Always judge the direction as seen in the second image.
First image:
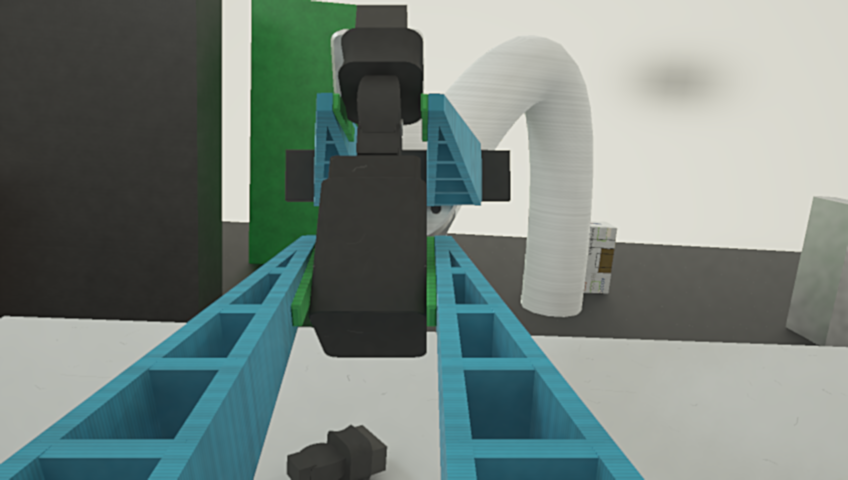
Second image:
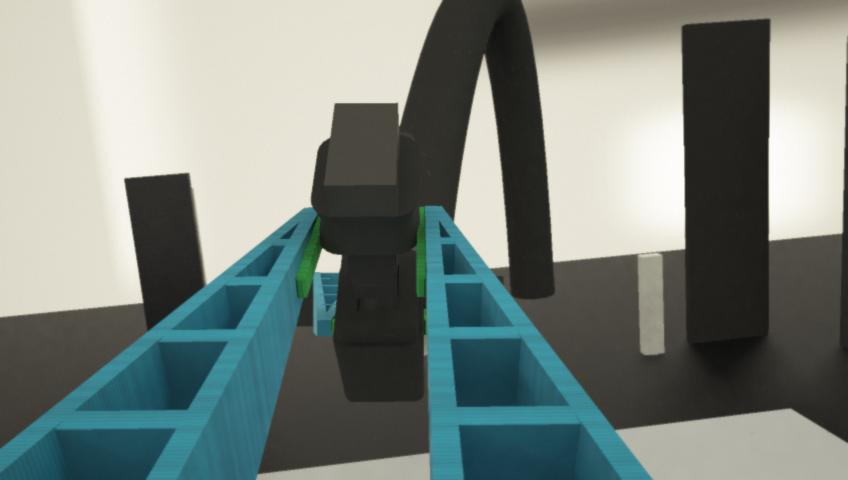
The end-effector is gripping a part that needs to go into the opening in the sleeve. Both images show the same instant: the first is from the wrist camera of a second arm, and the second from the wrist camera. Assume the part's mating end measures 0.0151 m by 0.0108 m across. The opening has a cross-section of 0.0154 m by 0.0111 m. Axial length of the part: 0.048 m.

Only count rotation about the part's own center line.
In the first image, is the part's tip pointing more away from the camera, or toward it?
Toward
